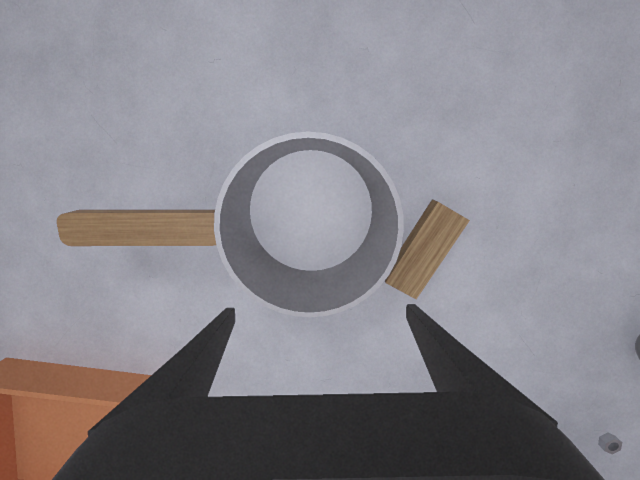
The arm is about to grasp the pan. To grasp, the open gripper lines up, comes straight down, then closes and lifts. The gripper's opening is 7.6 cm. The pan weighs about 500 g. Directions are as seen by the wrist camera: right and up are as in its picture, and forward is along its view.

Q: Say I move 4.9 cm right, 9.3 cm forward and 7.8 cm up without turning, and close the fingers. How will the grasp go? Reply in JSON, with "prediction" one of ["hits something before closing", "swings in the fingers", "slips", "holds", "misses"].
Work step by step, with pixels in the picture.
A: Open fingertips: (335, 176) and (443, 174)
Their height above the table: 3.8 cm
Way in: clear.
The fingers overlap it by 3.2 cm from their tips.
Width at the pads: 1.2 cm
Once gripped, the pads press on it about 25° from head-on.
Weight: about 500 g
Center of mass: (301, 218), 6.2 cm horizontally from the middle of where it's gripped
That's more twist than the pads can resist.
Answer: {"prediction": "swings in the fingers"}
